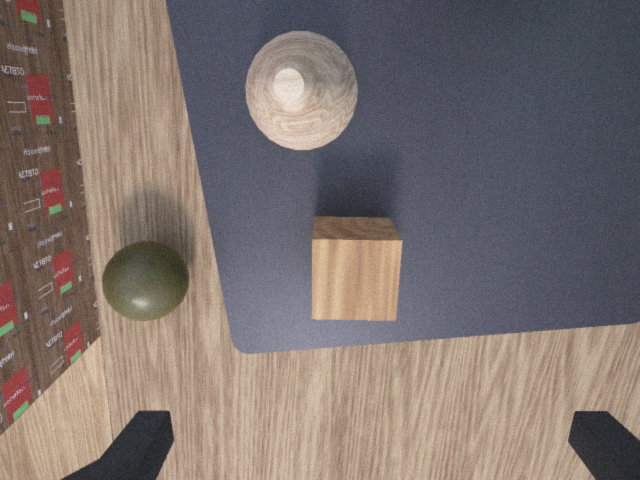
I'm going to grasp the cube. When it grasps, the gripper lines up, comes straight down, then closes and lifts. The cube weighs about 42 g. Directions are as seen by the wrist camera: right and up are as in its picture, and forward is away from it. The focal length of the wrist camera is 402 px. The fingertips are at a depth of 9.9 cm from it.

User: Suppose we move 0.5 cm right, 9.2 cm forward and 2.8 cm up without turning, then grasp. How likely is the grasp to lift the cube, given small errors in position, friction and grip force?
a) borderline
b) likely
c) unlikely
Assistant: a

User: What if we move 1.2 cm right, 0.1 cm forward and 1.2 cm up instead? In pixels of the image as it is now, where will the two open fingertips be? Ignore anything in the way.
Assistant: [223, 375] and [619, 375]
